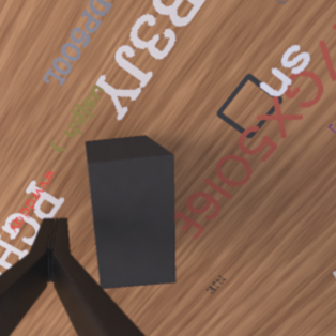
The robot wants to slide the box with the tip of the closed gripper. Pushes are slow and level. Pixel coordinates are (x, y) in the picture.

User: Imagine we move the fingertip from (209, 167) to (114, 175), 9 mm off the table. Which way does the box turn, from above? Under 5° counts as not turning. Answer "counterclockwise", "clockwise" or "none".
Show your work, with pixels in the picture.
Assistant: In the picture, it goes mostly left.
The center of mass is at (125, 204). Projected to the push's height, it's at (120, 193).
The push's line passes above the center of mass.
Pushing left, above the center of mass, turns it counterclockwise.
Answer: counterclockwise
